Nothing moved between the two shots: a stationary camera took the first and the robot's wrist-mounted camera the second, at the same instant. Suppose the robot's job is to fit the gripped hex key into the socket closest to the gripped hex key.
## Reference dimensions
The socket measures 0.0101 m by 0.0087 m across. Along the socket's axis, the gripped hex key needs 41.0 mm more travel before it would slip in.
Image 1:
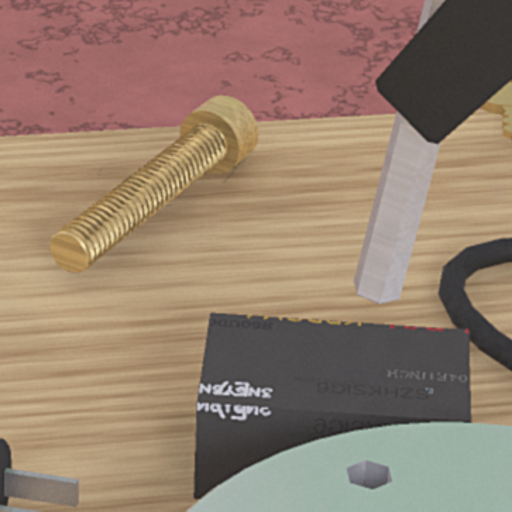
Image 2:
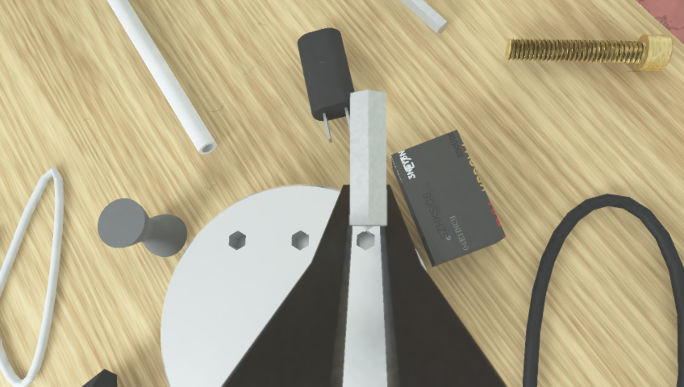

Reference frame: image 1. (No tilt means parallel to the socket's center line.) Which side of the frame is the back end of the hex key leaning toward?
Right

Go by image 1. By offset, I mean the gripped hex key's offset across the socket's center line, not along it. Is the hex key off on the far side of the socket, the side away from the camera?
Yes

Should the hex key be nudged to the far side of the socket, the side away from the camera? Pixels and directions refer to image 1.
No

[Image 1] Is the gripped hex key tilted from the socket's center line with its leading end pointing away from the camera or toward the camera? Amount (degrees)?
3 degrees toward

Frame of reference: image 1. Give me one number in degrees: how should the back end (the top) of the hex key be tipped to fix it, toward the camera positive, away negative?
+3°
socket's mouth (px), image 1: (369, 474)
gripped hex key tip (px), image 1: (375, 292)
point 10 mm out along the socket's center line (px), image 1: (372, 434)
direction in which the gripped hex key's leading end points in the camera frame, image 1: [-0.21, 0.87, 0.44]
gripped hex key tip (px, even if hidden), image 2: (364, 219)
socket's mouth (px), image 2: (365, 240)
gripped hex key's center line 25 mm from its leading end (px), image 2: (365, 216)
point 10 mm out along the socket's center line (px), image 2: (363, 237)
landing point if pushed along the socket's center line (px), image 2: (372, 234)
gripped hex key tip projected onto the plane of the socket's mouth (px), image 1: (362, 463)
